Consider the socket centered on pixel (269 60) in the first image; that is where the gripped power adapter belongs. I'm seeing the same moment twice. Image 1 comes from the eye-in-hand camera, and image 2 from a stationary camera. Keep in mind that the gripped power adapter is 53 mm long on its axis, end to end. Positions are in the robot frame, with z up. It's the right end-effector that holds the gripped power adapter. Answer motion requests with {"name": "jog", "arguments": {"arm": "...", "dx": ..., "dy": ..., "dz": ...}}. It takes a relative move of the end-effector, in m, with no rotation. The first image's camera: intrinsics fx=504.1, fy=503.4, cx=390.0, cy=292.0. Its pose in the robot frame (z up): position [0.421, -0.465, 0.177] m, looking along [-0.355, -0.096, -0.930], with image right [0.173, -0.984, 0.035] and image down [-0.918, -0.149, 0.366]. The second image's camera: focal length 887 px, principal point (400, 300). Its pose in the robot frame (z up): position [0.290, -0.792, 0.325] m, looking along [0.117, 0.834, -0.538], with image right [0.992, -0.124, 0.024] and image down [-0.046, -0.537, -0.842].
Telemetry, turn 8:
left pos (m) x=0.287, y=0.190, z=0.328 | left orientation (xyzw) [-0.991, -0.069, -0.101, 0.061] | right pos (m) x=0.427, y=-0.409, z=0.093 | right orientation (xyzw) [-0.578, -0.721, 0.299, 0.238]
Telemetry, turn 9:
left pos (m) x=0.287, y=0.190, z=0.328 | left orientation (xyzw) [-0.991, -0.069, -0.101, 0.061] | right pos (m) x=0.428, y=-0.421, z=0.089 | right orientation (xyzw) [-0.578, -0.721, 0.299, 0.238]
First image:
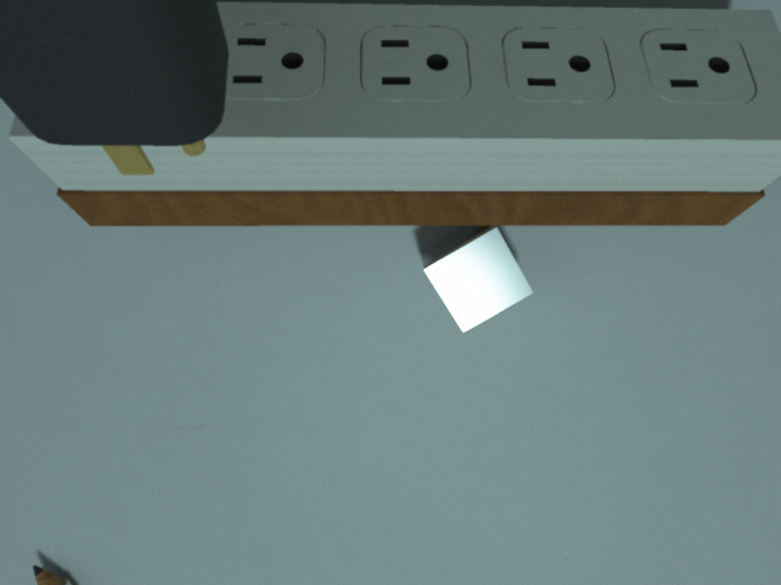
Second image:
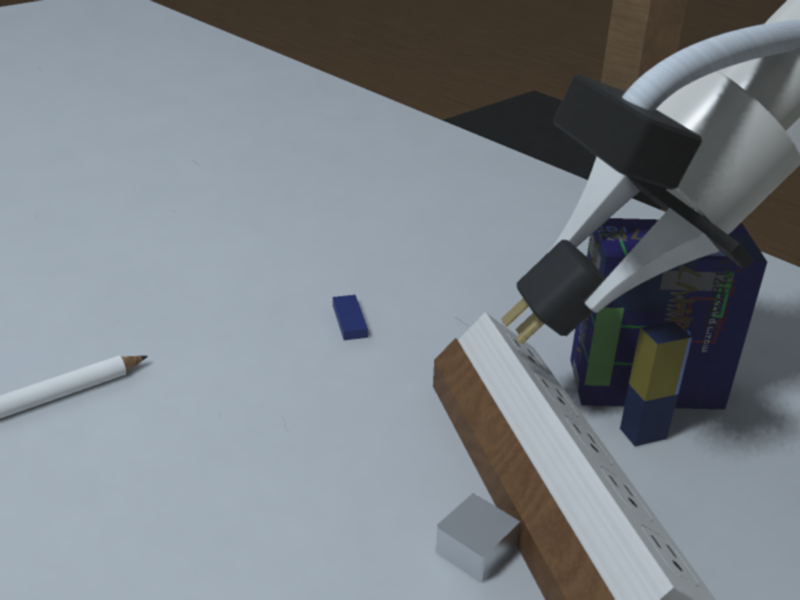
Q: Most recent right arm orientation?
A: [-0.578, -0.721, 0.299, 0.238]

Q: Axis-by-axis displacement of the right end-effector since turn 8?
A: x=0.001, y=-0.012, z=-0.004

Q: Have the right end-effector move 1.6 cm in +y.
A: {"name": "jog", "arguments": {"arm": "right", "dx": 0.000, "dy": 0.016, "dz": 0.000}}

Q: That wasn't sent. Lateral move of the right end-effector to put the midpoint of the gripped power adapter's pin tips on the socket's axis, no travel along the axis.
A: {"name": "jog", "arguments": {"arm": "right", "dx": 0.028, "dy": -0.014, "dz": -0.023}}
